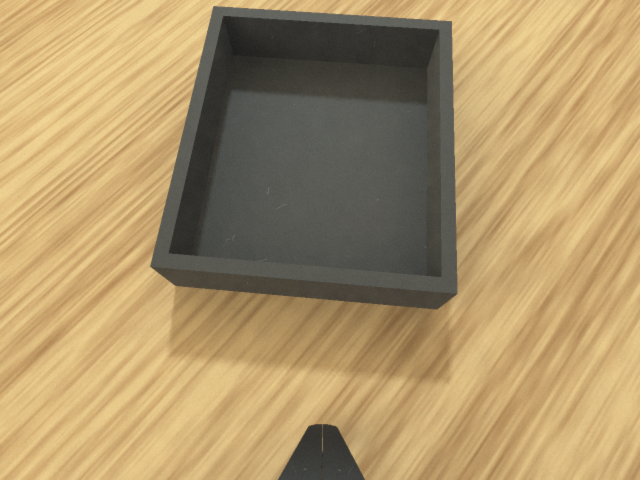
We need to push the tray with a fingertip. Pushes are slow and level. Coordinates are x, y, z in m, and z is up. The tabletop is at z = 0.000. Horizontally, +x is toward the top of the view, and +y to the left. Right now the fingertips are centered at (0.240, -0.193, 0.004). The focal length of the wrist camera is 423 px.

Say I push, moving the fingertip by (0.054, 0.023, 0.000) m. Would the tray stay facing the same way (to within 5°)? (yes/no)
no

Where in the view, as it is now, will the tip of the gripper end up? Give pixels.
(245, 239)

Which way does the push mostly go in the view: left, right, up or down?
up

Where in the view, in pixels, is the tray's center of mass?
(318, 154)

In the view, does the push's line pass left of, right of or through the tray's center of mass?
Left of it
